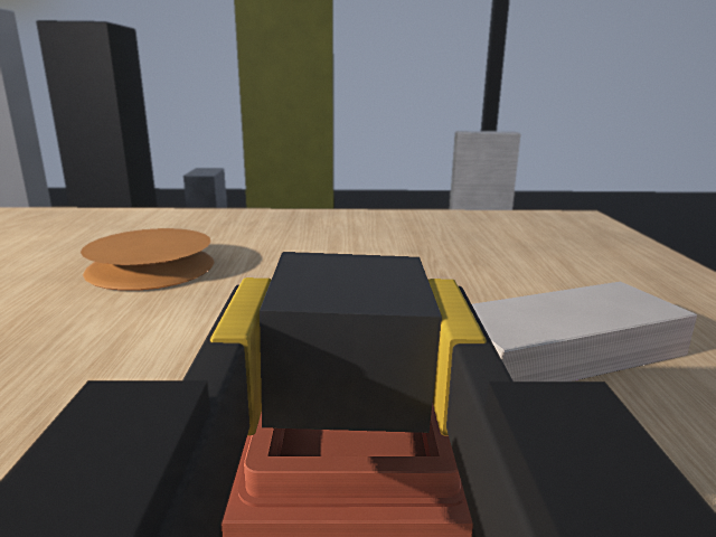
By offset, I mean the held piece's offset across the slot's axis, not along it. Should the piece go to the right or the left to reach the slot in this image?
The right

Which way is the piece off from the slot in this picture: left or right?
left

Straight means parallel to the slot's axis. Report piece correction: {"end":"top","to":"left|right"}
{"end":"top","to":"left"}

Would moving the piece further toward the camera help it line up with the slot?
No

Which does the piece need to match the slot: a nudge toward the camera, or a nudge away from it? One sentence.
It needs a nudge away from the camera.

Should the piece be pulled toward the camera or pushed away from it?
pushed
